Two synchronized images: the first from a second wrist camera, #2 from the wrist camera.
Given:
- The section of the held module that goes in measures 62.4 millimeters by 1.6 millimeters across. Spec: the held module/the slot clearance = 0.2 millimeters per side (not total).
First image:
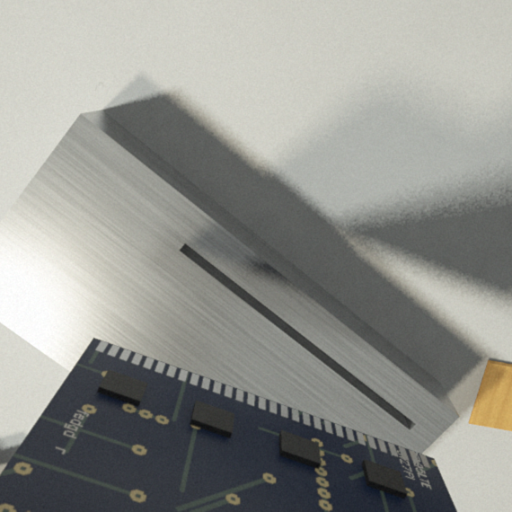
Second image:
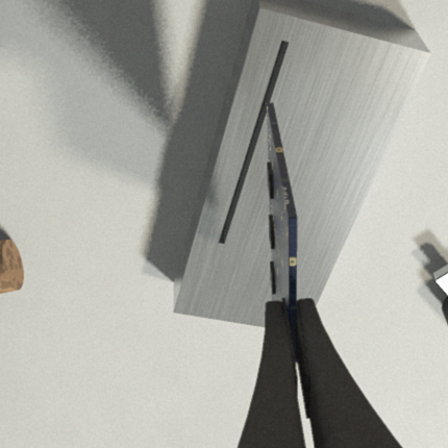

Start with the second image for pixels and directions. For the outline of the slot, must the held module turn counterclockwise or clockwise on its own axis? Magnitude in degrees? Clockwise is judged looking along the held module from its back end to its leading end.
18° clockwise

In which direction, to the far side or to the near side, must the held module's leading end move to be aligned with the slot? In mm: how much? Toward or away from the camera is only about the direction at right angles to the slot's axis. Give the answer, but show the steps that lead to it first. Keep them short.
The second image: leading end at (272, 217), slot at (250, 152)
The first image: leading end at (267, 402), slot at (302, 340)
Let g be the gap along the axis, d the offset away from the second image's camera, and s the offset to the right in the second image
s ≈ 3.3 mm
In the second image it looks 16.8 mm out along the axis: 0.49 g + 0.87 d - 0.01 s = 16.8
In the first image it looks 9.7 mm out along the axis: 0.41 g - 0.36 d + 0.84 s = 9.7
Solving: g = 22.7 mm, d = 6.6 mm
=> 6.6 mm to the near side

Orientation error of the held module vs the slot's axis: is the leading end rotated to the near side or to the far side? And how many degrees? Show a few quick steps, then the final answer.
If it were straight, the held module would be seen about 35° from end-on
It's seen about 35° from end-on
Its back end leans 35 - 35 = 0°
=> 0°

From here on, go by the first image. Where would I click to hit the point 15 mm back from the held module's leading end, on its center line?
(266, 455)

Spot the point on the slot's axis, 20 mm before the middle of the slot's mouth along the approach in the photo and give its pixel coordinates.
(308, 388)

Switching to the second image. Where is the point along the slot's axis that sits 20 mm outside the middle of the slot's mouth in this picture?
(255, 192)

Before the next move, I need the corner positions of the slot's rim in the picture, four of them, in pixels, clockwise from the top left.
(280, 43), (288, 44), (225, 242), (218, 240)

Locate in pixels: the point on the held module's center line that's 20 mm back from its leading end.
(280, 266)

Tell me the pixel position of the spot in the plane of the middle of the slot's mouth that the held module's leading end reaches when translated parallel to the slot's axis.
(265, 171)

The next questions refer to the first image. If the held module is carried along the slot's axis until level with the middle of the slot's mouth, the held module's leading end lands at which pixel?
(267, 346)

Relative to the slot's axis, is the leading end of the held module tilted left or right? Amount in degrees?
0°
